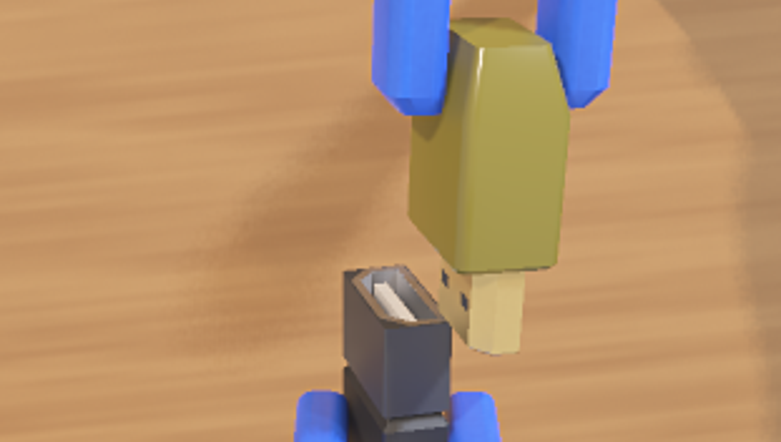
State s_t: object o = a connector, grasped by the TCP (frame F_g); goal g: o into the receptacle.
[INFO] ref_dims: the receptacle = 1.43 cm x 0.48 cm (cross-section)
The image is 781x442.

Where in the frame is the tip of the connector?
[473, 328]

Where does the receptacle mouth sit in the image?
[395, 295]

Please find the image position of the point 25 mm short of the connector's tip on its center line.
[490, 80]

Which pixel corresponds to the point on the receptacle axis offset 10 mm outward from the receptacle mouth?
[396, 205]

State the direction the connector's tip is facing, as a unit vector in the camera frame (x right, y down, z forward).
[-0.02, 0.90, 0.44]

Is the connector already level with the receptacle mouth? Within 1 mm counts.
yes

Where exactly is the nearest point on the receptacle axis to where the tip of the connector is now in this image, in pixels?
[395, 293]

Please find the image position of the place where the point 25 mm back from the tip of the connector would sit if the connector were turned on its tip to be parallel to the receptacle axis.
[483, 81]

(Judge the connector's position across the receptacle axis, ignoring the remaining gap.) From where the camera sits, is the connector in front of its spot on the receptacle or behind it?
in front

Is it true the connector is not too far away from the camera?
Yes

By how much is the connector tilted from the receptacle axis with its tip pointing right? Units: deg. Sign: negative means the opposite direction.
-1

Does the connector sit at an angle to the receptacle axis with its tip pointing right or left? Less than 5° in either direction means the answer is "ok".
ok

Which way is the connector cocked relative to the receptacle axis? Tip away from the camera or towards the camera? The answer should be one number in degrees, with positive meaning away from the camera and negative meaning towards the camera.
-1

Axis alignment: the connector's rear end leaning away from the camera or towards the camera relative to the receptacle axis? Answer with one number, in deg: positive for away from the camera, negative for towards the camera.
1
